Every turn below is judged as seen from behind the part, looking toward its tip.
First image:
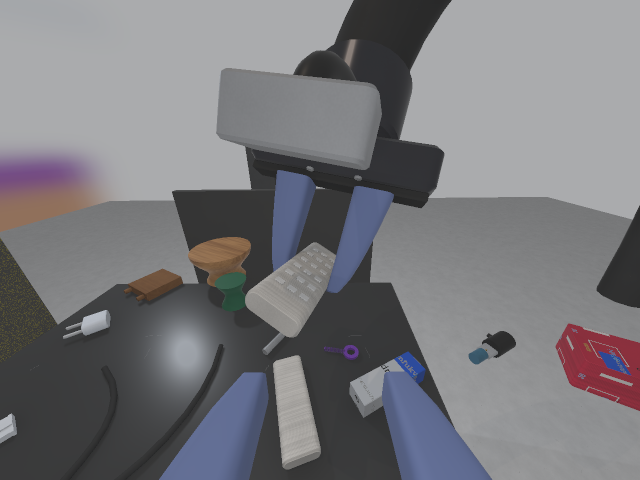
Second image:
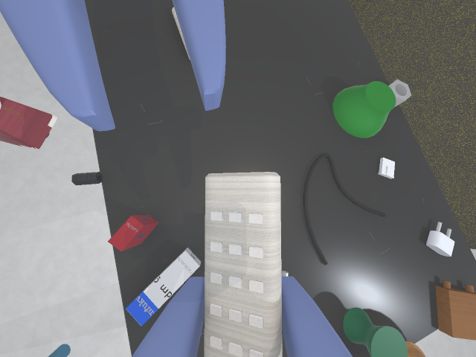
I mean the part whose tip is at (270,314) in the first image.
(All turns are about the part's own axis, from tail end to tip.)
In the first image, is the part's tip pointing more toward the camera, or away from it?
toward
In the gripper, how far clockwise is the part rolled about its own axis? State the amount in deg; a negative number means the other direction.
-20
